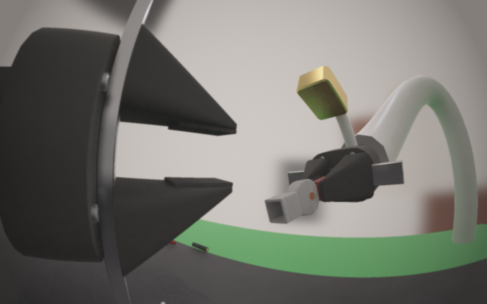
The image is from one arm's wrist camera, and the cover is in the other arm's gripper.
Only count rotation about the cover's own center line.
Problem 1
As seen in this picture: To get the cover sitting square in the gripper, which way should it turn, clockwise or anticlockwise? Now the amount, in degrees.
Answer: clockwise, 6°
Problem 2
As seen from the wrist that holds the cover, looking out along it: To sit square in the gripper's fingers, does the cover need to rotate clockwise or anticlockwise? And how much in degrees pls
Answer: anticlockwise, 6°
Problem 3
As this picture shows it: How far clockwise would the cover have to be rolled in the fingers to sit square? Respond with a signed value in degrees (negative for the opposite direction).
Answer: 6
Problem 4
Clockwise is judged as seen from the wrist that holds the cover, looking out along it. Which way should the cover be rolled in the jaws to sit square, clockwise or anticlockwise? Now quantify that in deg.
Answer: anticlockwise, 6°
